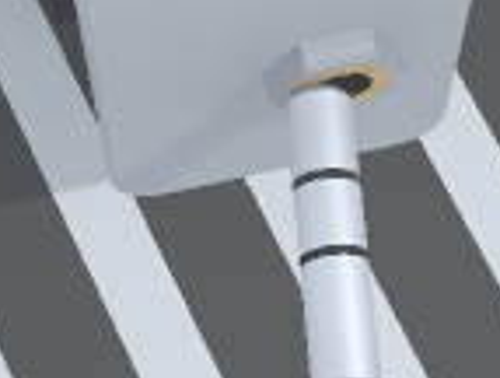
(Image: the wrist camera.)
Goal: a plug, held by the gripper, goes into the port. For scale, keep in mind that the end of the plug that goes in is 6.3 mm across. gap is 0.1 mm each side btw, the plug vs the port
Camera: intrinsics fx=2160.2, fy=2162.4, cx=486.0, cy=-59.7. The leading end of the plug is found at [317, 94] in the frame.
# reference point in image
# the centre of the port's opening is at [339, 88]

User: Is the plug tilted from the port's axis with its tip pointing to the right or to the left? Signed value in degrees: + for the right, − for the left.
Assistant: +7
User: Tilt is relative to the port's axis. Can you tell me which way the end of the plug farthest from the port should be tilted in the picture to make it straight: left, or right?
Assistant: Right
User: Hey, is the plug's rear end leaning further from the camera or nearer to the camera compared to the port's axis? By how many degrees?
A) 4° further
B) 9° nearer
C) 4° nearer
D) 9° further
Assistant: C
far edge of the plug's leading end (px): [319, 104]
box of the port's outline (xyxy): [306, 73, 372, 102]
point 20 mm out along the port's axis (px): [388, 283]
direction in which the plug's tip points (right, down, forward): [-0.13, -0.87, 0.47]
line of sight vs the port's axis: 69°
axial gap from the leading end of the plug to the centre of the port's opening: 0.5 mm
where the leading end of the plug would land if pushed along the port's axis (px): [315, 90]
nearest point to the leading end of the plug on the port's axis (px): [340, 92]
